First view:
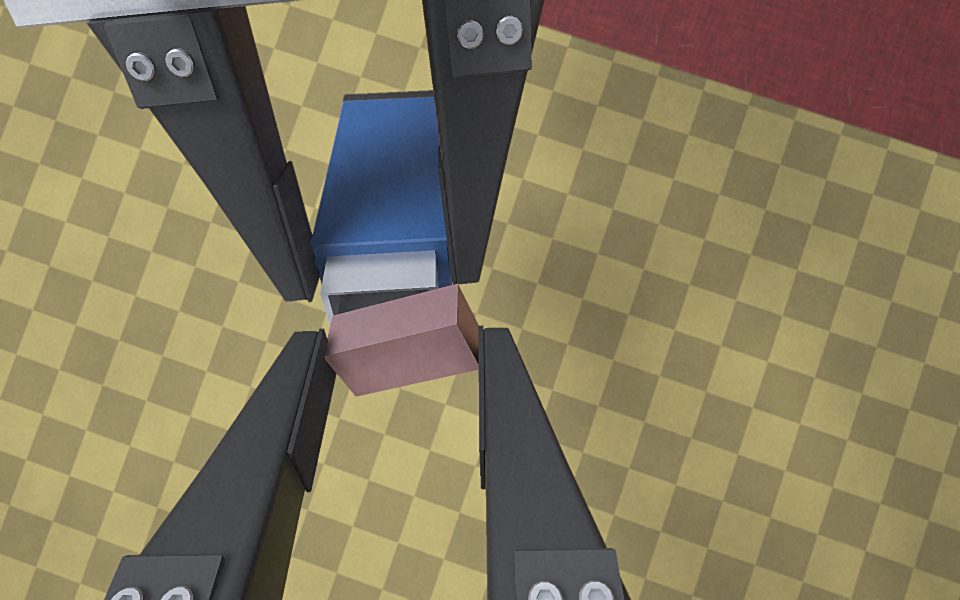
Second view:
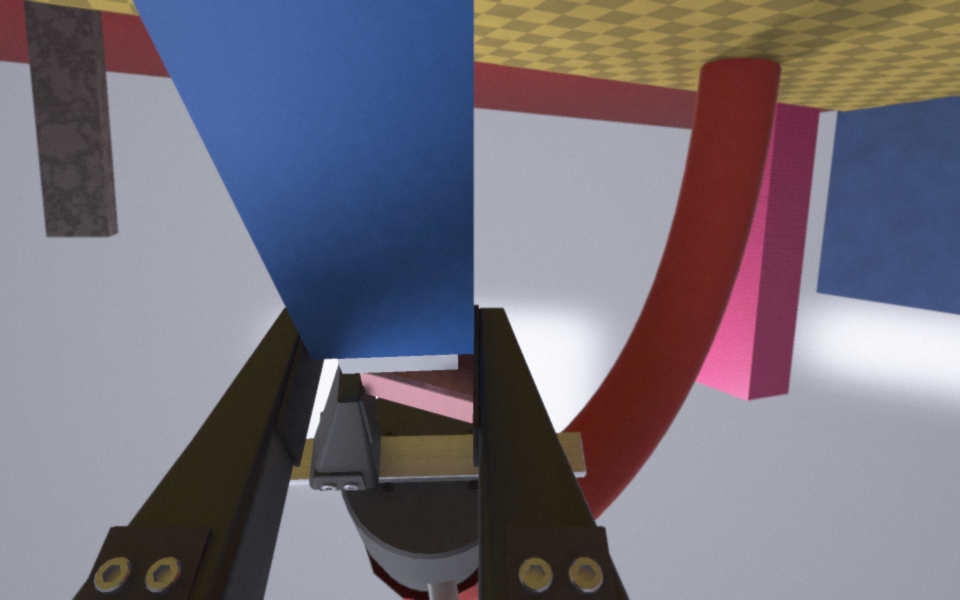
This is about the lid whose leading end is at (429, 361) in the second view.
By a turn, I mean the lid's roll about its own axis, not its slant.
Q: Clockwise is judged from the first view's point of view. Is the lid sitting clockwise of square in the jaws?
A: no

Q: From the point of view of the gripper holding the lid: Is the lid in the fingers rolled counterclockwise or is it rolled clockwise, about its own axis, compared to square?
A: counterclockwise

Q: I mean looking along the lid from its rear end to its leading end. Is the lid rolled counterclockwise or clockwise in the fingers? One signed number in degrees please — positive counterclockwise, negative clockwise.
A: 18
